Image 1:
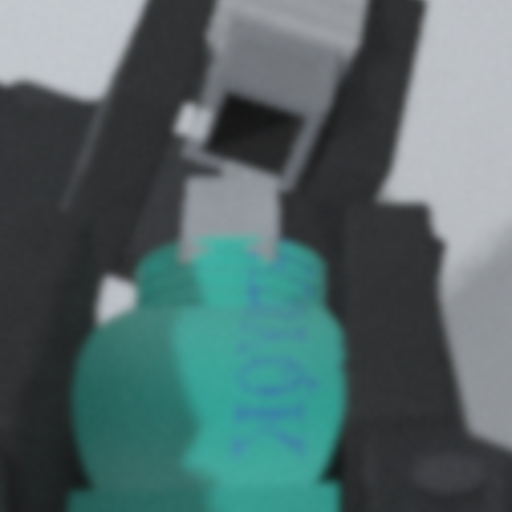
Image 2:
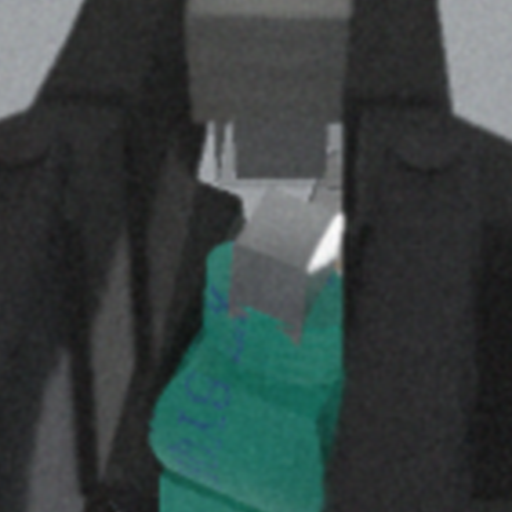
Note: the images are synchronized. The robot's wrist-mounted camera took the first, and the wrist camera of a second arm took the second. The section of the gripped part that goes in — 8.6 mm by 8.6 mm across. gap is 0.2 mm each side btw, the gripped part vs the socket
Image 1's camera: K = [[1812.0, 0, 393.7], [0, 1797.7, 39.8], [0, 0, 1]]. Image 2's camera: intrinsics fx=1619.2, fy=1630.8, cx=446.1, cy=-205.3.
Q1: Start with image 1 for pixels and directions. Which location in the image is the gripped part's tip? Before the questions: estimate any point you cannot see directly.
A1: [235, 209]
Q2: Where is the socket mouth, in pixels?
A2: [254, 134]
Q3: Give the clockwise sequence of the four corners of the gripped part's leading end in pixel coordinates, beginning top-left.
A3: [190, 178], [275, 176], [279, 240], [196, 242]
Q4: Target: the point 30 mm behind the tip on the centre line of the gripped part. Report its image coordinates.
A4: [219, 437]
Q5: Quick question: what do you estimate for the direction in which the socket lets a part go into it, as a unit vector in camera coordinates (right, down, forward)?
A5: [0.08, -0.57, 0.82]
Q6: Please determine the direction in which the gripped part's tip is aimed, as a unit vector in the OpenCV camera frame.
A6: [-0.03, -0.56, 0.83]
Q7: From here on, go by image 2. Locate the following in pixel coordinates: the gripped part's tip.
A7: [287, 227]
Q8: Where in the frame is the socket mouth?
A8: [283, 146]
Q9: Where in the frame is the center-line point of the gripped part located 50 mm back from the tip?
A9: [261, 488]
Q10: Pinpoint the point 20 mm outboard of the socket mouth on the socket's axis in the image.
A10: [289, 279]
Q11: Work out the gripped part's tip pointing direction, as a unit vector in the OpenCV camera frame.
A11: [0.12, -0.80, -0.59]
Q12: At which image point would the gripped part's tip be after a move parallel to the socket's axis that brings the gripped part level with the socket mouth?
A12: [284, 146]
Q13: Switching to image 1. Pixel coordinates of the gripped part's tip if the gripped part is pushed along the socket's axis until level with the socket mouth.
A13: [254, 134]
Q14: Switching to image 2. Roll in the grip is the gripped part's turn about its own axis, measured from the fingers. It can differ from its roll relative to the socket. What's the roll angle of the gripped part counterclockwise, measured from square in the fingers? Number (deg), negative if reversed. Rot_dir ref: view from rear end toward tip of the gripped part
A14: 0.0
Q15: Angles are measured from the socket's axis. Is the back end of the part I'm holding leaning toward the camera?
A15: No.
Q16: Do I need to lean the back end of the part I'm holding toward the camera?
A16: Yes.
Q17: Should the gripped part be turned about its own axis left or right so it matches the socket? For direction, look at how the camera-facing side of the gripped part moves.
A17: right
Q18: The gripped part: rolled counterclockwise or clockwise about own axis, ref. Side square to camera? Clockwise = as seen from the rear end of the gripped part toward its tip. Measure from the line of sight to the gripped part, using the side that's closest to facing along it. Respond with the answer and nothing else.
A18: counterclockwise
